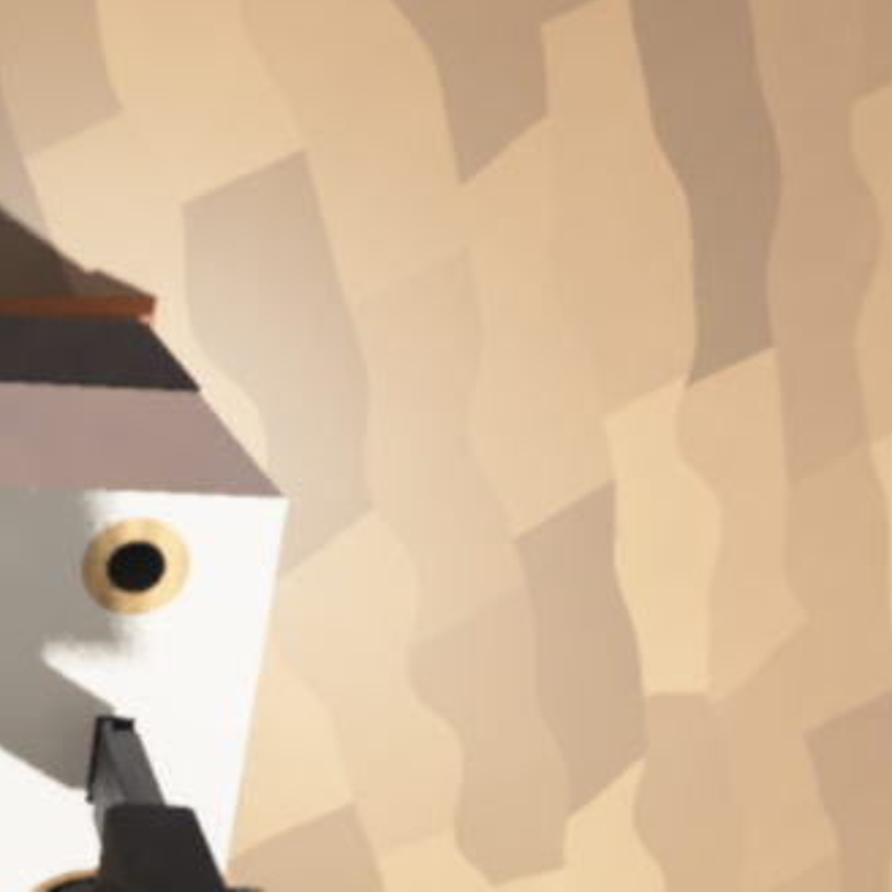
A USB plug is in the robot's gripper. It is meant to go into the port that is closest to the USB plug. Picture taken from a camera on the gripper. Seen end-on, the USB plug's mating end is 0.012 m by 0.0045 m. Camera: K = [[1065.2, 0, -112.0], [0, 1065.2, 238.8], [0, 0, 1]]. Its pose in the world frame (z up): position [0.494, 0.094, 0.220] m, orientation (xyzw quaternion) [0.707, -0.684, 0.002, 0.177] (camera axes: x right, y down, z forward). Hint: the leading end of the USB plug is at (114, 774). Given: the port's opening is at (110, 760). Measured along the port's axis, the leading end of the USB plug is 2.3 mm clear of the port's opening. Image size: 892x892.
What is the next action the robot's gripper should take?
It's lined up and straight, so guide it straight in.
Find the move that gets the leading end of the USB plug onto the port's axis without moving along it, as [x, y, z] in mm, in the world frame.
[-0.1, 0.0, 0.0]
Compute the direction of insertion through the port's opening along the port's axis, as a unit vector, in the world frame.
[0.00, -0.22, -0.98]
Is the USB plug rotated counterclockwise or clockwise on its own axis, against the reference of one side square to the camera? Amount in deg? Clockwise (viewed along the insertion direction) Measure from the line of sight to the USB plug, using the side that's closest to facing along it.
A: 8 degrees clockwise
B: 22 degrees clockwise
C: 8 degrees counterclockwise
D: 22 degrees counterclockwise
B
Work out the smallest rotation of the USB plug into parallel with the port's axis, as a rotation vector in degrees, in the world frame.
[0, 0, 0]
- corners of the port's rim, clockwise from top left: (95, 714), (137, 716), (124, 805), (84, 804)
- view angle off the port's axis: 42 degrees
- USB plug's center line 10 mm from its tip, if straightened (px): (136, 842)
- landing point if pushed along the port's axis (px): (110, 759)
